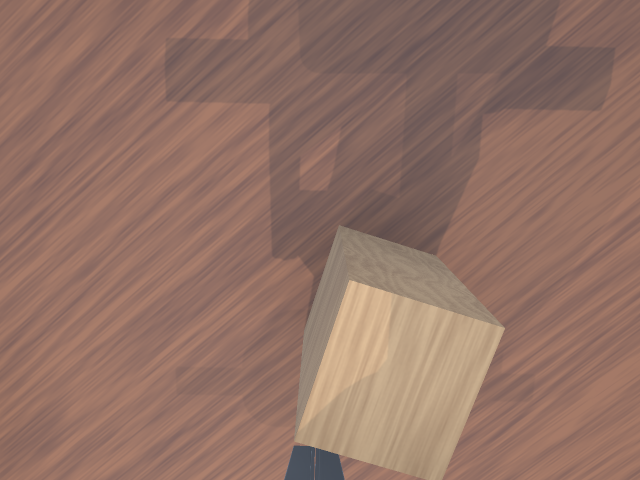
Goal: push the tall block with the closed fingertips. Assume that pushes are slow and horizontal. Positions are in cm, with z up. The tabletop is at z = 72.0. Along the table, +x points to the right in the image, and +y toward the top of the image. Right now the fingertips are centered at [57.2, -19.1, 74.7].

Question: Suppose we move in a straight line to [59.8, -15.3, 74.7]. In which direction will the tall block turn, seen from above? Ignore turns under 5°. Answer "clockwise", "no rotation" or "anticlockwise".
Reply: anticlockwise

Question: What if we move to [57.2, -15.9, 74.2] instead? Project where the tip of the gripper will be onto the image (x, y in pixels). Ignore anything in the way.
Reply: [314, 359]

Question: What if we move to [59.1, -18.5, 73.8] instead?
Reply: [374, 430]

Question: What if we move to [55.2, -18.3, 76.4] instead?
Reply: [243, 475]
